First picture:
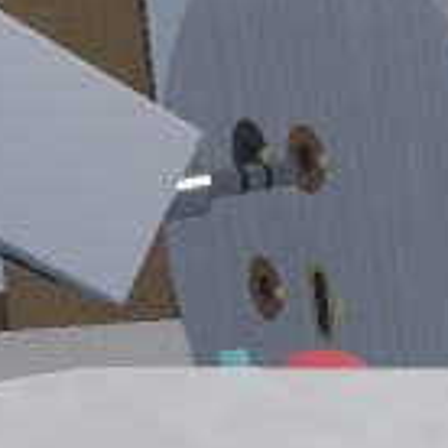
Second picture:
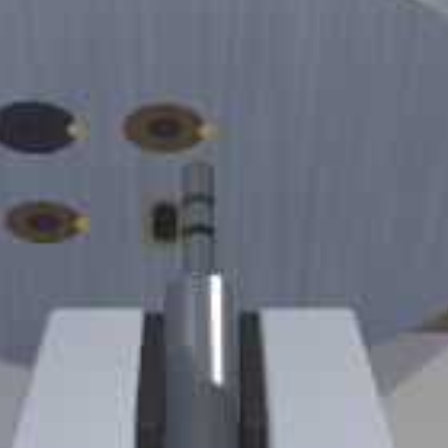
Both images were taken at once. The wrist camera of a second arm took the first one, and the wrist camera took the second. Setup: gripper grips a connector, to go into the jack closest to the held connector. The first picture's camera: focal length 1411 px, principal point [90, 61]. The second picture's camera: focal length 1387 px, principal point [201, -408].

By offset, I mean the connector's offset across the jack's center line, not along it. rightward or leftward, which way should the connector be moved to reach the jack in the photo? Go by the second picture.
leftward
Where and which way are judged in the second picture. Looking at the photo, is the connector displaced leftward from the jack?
No
